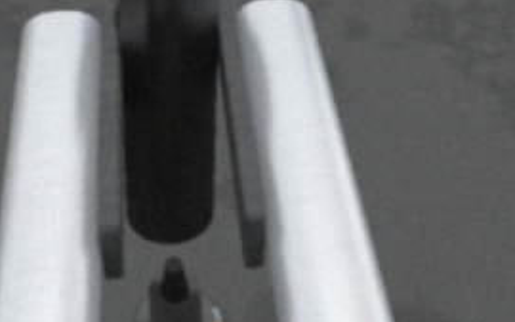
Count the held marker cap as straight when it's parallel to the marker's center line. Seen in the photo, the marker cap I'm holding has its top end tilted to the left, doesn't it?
No

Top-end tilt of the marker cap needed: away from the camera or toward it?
The top end needs tilting 12° toward the camera.

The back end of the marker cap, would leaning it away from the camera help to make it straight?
No
